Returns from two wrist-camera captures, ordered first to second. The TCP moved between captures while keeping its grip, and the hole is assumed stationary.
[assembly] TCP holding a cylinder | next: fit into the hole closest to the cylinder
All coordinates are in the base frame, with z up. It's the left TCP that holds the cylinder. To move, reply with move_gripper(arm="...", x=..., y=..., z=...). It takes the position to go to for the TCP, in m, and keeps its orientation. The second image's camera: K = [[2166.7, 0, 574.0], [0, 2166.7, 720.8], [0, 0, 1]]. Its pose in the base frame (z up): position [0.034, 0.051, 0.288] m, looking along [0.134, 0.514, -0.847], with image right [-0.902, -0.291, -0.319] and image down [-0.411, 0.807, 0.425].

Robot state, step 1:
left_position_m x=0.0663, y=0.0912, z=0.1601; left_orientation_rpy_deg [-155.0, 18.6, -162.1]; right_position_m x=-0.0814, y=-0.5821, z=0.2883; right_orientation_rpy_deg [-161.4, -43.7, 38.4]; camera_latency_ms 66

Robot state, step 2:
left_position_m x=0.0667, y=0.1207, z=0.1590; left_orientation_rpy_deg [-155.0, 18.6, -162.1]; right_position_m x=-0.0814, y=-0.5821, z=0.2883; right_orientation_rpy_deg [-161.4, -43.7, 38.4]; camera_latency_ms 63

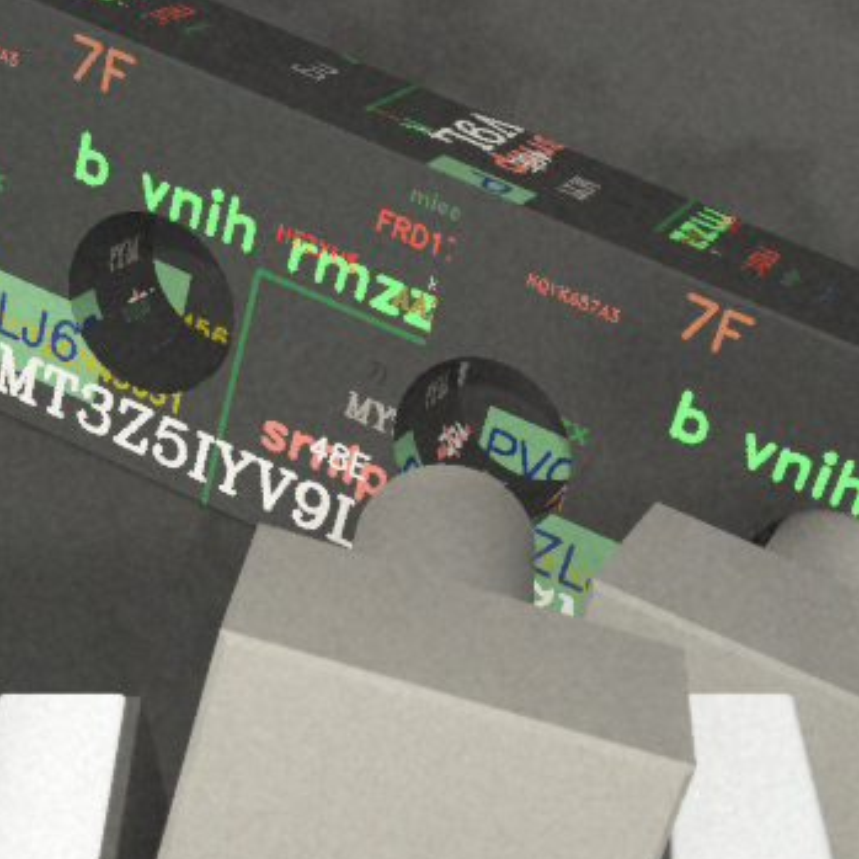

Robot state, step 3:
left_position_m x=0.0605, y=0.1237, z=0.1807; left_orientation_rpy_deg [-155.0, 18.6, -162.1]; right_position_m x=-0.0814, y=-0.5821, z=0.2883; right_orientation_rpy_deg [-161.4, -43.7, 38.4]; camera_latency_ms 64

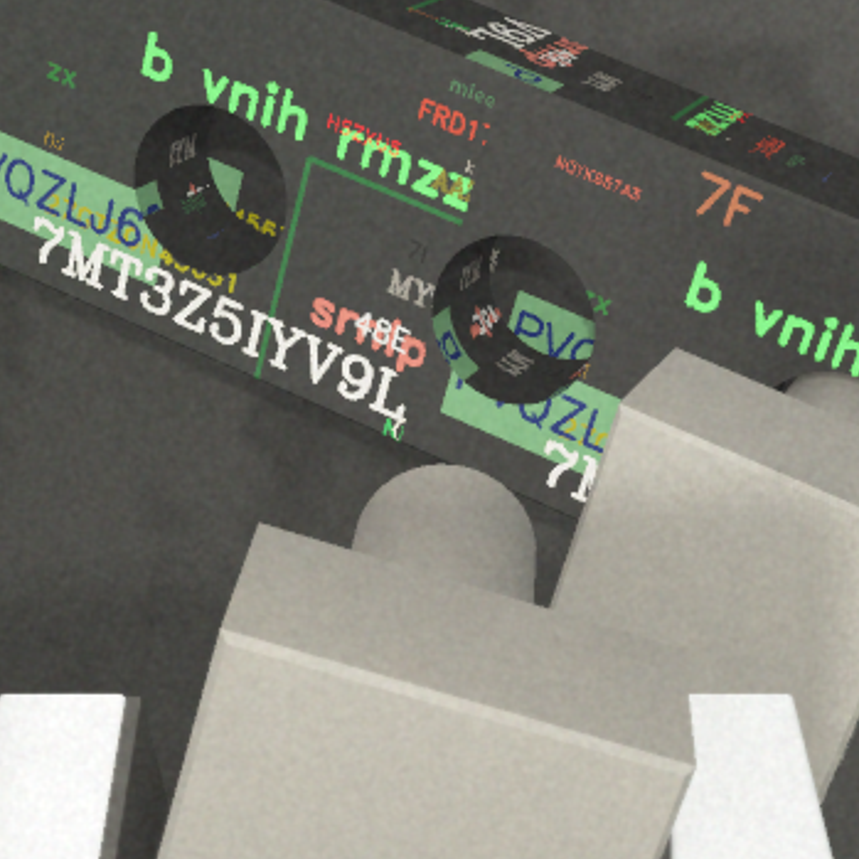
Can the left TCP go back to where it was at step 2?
move_gripper(arm="left", x=0.0667, y=0.1207, z=0.1590)
